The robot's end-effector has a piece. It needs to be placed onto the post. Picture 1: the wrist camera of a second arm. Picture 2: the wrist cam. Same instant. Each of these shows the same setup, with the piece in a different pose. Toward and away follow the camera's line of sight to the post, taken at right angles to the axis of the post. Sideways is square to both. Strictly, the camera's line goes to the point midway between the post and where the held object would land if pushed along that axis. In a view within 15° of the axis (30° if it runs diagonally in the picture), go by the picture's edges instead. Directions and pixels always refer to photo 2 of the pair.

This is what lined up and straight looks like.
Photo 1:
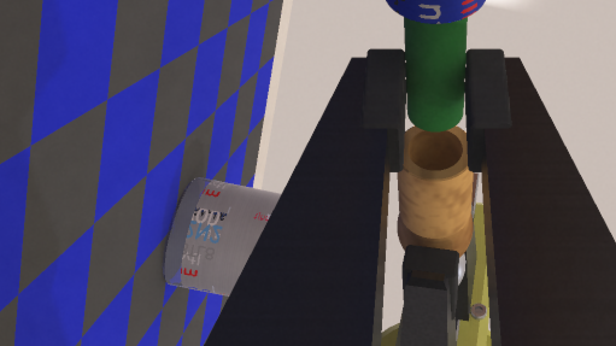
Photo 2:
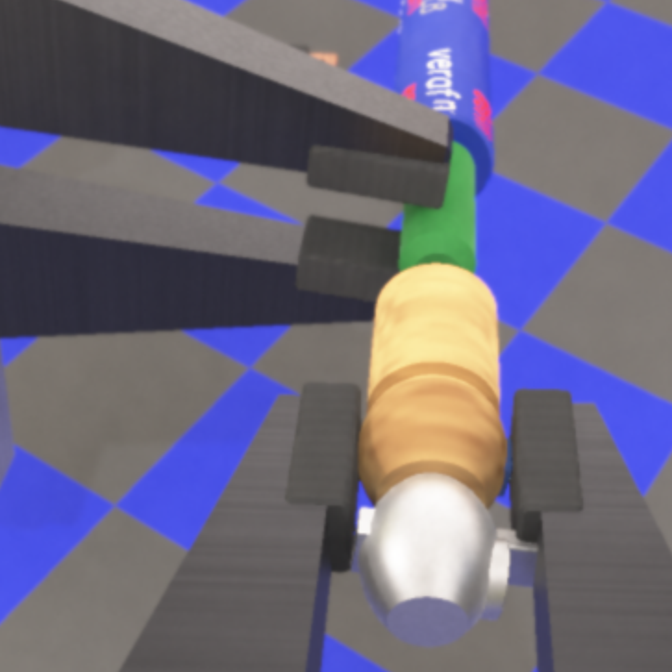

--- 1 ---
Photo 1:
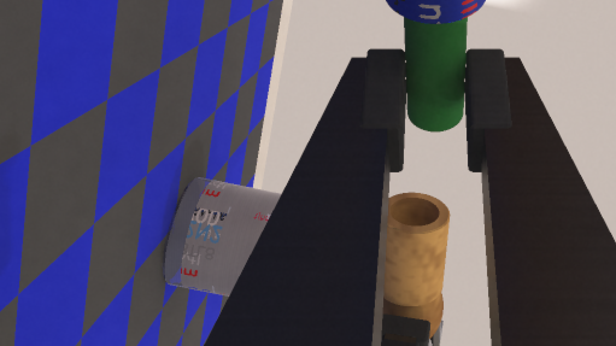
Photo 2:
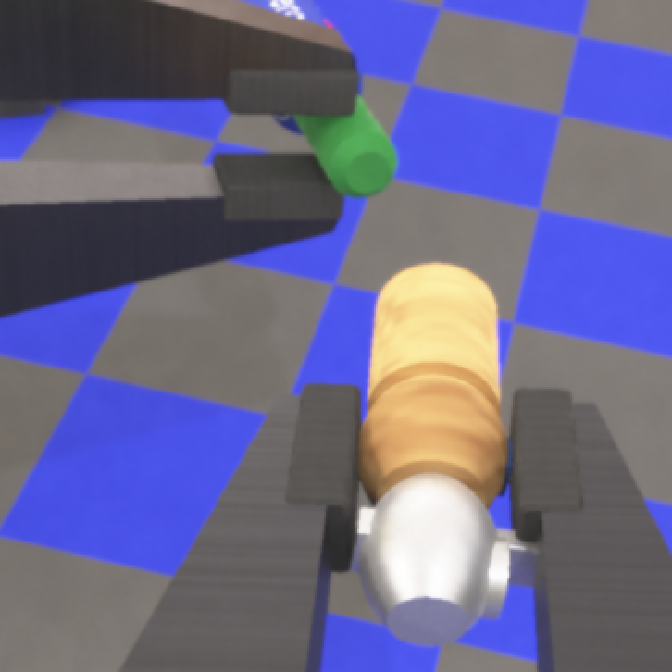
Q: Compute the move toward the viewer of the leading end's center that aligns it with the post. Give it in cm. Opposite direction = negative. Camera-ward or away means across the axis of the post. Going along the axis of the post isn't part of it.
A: 0.4

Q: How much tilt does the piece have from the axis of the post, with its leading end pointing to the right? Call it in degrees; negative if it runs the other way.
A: 19
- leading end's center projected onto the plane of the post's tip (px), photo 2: x=367, y=200
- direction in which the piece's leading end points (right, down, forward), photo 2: [0.02, -0.70, 0.71]
